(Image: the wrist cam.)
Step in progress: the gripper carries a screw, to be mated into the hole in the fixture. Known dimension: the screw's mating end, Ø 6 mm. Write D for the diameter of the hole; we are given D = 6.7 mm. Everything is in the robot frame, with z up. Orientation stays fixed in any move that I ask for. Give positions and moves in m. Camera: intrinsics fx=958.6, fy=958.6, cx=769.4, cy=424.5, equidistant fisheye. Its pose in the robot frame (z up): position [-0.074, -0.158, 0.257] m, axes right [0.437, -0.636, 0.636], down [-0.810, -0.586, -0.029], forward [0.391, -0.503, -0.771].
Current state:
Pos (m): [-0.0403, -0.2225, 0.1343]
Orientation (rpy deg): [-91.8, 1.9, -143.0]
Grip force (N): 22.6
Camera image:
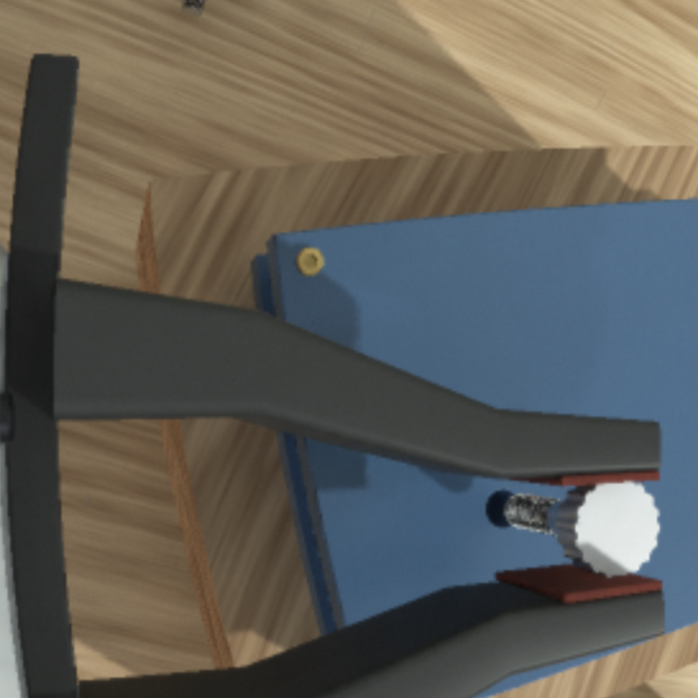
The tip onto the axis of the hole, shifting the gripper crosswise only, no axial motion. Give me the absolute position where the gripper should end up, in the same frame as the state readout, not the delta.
[-0.0404, -0.2226, 0.1343]

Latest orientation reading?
[-91.8, 1.9, -143.0]
